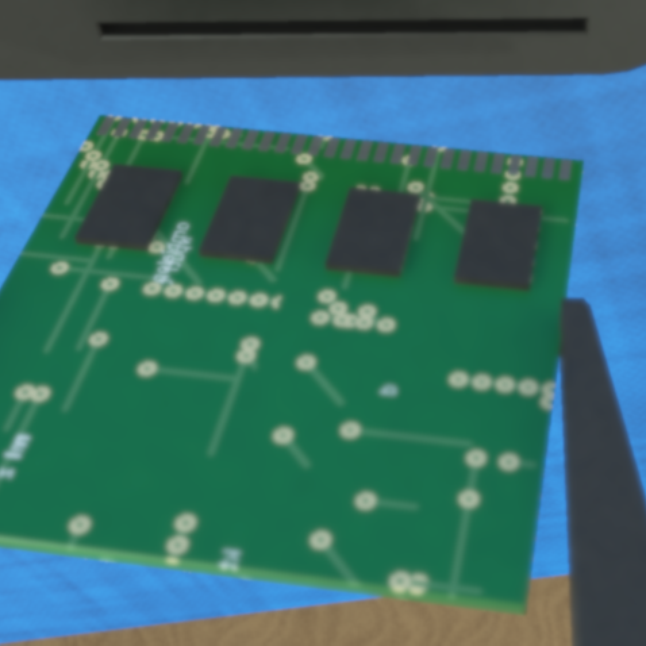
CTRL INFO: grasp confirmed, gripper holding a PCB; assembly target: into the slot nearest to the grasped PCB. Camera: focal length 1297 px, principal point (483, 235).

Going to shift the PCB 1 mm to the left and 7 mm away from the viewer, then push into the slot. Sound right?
Not yet. That move goes the wrong way. Swing the PCB's back end 9° to the right and 5° away from the viewer, pivoting on its leading end. Shift the PCB 1 mm to the left and 7 mm toward the viewer. Then slide it straight in.
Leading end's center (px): (338, 141)
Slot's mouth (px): (342, 28)
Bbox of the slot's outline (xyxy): [101, 19, 582, 37]
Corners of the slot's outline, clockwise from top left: (101, 24), (582, 19), (582, 33), (105, 37)
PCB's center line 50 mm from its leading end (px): (221, 477)
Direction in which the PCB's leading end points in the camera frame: [0.14, -0.68, 0.72]
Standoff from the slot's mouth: 13 mm
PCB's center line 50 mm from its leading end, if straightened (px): (300, 514)
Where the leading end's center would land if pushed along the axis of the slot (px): (345, 68)
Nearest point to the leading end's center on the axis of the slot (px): (334, 101)
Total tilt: 10°
